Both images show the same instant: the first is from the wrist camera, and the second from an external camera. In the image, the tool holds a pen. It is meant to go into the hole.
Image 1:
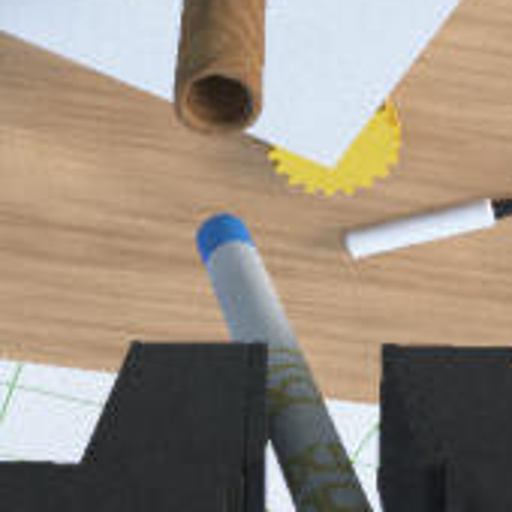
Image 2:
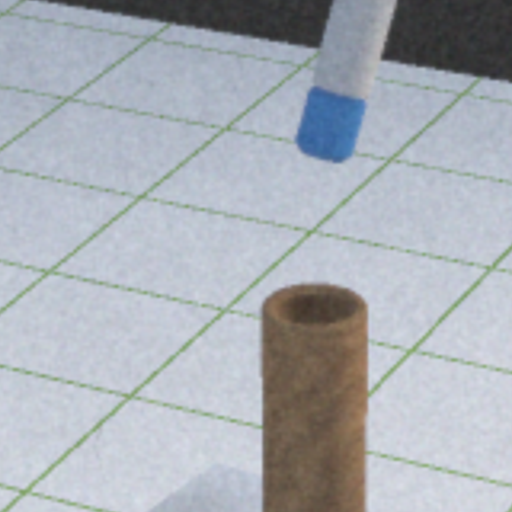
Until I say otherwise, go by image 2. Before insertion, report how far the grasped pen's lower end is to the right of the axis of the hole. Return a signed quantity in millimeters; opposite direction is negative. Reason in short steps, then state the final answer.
Leading end at [321, 156], hole at [314, 305]
Gap along the axis ≈ 22.8 mm
Pushed straight in, it lands at [321, 321]
Its miss has a component of 6.6 px to the right
Scale that way ≈ 7.95 px/mm
Offset = 6.6 / 7.95 = 0.8 mm
Answer: 0.8

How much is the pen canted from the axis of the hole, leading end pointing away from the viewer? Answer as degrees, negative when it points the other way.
-14

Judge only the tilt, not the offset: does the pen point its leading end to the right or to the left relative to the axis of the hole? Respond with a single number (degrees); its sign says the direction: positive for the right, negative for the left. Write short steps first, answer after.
Leading end at [321, 156]
10 mm back along its center line: [343, 78]
If it were straight, that would be at [321, 81]
The difference has a component of 21.7 px to the right
At about 8.25 px/mm, that's 21.7 / 8.25 = 2.6 mm
Its rear end leans asin(2.6 / 10) = 15° that way, so its leading end points to the left
Answer: -15

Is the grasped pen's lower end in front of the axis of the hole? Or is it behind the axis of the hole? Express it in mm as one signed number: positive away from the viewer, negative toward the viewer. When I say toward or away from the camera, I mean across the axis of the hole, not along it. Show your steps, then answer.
Image 2: leading end at [321, 156], hole at [314, 305]
Image 1: leading end at [220, 233], hole at [217, 104]
Let g be the gap along the axis, d the offset away from image 2's camera, and s the offset to the right in image 2
s ≈ 0.8 mm
In image 2 it looks 18.3 mm out along the axis: 0.89 g + 0.45 d = 18.3
In image 1 it looks 17.8 mm out along the axis: 0.63 g - 0.77 d - 0.13 s = 17.8
Solving: g = 22.9 mm, d = -4.5 mm
Answer: -4.5
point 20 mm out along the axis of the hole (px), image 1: [211, 195]
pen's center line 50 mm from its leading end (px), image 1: [313, 461]
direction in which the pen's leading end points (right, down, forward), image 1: [-0.26, -0.51, 0.82]
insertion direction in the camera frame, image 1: [-0.01, -0.72, 0.69]
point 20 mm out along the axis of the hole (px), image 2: [314, 161]
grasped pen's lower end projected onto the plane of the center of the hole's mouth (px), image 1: [226, 127]

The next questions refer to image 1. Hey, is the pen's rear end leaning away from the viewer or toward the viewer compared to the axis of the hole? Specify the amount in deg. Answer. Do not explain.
toward, 16°

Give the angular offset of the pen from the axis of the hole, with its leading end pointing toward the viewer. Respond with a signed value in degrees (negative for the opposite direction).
-16
